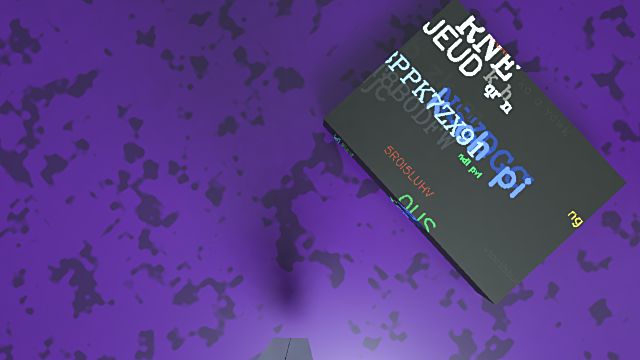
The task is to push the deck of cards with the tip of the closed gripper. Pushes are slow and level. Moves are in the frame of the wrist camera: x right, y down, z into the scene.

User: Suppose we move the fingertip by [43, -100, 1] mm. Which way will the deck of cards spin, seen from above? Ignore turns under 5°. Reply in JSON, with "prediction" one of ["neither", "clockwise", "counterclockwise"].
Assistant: {"prediction": "clockwise"}
